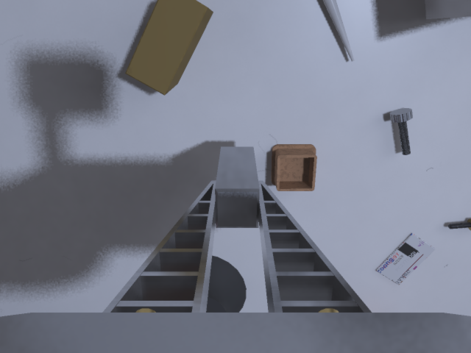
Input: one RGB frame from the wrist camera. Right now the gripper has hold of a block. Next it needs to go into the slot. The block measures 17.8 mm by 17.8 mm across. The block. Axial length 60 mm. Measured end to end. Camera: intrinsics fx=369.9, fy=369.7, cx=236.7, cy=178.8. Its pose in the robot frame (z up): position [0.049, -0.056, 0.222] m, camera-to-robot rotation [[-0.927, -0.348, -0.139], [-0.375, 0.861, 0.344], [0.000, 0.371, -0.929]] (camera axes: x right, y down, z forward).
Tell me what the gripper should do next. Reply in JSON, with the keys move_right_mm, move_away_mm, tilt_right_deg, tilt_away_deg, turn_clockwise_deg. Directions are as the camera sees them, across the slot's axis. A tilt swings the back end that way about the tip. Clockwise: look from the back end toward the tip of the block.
{"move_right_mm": 31.6, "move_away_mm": 19.5, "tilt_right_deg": 0, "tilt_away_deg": 0, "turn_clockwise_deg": 0}
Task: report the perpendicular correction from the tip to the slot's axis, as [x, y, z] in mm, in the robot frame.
[-37.1, -2.6, 0.0]
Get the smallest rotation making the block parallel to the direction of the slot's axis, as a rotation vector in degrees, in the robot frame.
[0, 0, 0]
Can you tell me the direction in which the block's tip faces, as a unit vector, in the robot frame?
[0.00, 0.00, -1.00]
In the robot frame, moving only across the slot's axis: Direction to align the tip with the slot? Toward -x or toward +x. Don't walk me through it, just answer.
-x
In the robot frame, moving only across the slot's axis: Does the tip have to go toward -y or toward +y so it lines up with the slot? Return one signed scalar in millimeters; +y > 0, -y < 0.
-2.6
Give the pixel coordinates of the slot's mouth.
(296, 173)
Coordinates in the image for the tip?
(237, 161)
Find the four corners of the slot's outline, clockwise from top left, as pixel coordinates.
(280, 157), (314, 157), (312, 188), (279, 188)
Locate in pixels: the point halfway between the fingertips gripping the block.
(237, 188)
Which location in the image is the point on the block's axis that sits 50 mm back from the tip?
(237, 199)
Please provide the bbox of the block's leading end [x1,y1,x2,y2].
[222, 147, 251, 174]
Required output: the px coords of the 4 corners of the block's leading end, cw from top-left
(222, 147), (251, 147), (251, 174), (223, 174)
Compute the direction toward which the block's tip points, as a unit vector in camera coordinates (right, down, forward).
[0.00, -0.37, 0.93]
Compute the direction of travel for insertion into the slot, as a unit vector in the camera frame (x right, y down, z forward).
[0.00, -0.37, 0.93]
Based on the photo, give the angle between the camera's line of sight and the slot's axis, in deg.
23°
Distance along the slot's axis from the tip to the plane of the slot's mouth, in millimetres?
11.6 mm
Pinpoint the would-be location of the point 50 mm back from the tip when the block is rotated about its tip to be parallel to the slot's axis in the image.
(237, 199)
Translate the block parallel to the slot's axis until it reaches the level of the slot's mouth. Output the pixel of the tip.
(237, 155)
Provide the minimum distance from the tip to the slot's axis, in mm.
37.1 mm
